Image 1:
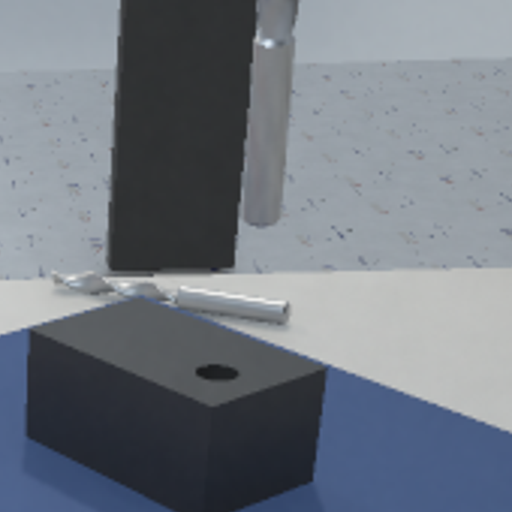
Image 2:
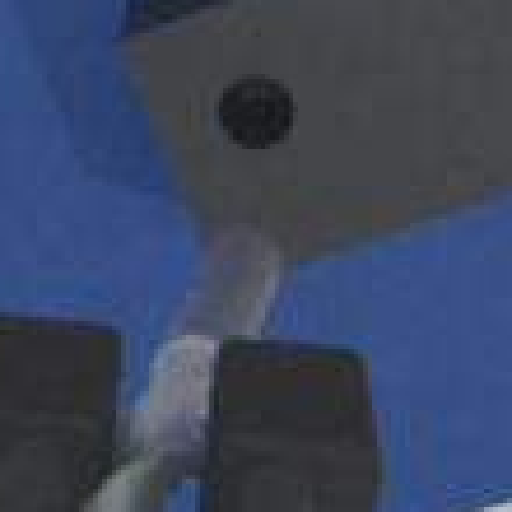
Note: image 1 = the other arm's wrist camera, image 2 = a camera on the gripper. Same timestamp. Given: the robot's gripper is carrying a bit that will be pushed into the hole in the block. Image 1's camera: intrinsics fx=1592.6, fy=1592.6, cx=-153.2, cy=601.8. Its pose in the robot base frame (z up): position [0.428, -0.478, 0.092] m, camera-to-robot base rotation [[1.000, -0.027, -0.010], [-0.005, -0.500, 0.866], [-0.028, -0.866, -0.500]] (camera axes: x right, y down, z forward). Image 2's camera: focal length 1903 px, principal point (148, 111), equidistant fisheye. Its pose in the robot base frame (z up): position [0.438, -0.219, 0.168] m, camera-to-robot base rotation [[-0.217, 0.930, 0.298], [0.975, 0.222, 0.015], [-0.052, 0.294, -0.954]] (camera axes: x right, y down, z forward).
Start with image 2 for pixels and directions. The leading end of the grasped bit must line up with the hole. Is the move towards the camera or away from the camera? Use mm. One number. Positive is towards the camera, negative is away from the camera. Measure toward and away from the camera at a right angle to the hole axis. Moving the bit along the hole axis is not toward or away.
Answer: 5

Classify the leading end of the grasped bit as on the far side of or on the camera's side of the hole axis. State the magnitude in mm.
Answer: 5 mm to the far side

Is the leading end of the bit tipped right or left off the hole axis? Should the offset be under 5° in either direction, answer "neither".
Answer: Right

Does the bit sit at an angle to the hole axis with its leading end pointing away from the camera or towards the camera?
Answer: Away

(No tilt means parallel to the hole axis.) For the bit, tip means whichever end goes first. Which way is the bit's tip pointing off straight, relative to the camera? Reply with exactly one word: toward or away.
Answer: away

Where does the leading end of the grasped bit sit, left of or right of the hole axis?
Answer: Left
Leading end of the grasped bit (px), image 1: (261, 220)
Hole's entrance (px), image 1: (217, 372)
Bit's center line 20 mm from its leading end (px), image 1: (269, 108)
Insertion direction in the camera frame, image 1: [0.03, 0.87, 0.50]
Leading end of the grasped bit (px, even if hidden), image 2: (245, 259)
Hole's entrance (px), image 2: (255, 112)
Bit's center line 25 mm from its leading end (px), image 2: (206, 349)
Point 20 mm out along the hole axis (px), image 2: (256, 175)
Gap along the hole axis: 28 mm
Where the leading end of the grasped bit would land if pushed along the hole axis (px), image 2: (246, 160)
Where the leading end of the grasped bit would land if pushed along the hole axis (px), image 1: (245, 371)

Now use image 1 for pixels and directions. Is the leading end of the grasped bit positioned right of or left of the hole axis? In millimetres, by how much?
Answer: 5 mm right

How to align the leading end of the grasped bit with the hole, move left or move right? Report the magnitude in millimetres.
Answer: 5 mm left
